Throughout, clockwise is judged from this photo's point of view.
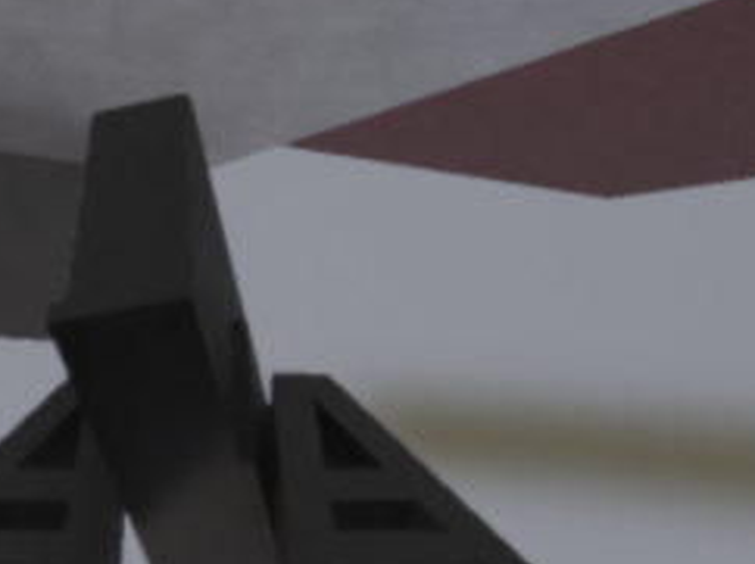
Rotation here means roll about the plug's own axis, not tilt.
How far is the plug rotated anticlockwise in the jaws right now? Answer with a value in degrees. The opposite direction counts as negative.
12.9
